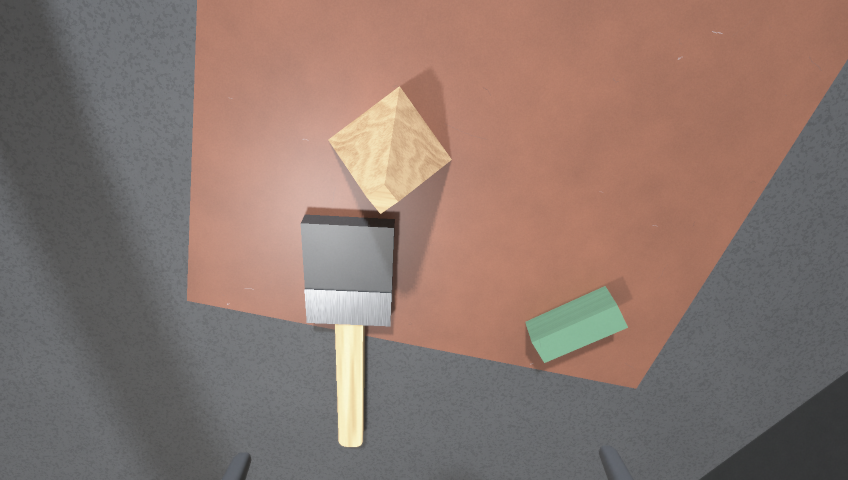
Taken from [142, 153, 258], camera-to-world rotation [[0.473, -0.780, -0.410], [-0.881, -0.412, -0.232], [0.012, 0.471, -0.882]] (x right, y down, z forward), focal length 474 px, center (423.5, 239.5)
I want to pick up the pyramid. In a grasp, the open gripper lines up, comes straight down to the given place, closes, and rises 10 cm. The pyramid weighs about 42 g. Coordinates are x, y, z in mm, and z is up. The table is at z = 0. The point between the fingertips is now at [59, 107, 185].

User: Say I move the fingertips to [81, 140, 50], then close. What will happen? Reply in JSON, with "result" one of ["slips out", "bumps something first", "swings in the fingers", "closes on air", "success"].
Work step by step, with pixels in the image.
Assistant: Open fingertips: [289, 141] and [468, 138]
Their height above the table: 50 mm
Way in: clear.
Between the pads: nothing. They close 4 mm to the side of it.
Answer: {"result": "closes on air"}
